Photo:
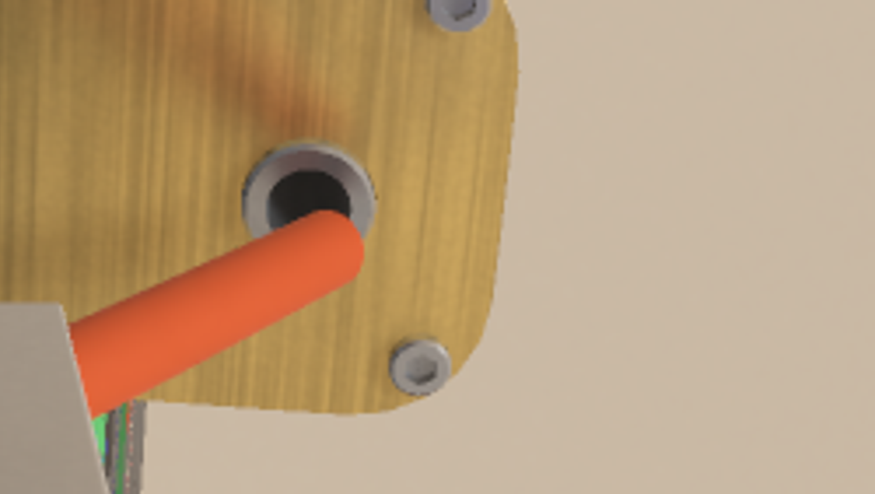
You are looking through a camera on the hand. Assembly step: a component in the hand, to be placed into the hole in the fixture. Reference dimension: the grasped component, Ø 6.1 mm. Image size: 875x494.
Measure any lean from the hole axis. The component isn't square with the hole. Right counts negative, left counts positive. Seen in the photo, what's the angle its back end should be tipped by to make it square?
-27°
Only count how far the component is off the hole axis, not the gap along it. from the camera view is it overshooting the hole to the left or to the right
to the right
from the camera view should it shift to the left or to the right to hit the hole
to the left
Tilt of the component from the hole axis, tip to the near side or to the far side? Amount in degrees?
9 deg to the far side
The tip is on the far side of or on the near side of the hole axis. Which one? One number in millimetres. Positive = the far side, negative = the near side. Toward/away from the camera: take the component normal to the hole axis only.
0.2
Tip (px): (328, 248)
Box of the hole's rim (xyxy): [265, 169, 351, 249]
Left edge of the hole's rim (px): (265, 211)
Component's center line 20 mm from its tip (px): (199, 313)
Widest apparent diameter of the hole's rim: 85 px
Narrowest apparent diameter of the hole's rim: 79 px
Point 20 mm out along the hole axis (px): (310, 313)
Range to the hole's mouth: 16.0 cm
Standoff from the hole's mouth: 7.8 mm
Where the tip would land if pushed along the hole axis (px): (327, 211)
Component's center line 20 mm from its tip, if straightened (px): (332, 363)
